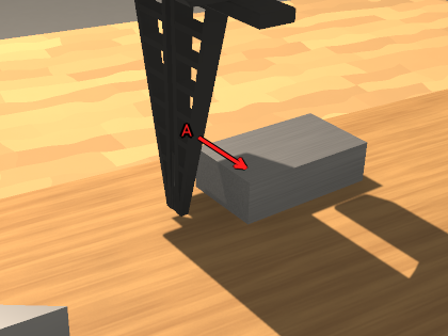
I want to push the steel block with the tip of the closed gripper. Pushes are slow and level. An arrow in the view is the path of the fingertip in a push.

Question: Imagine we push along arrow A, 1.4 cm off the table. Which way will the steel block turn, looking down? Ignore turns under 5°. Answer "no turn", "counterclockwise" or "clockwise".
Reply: counterclockwise
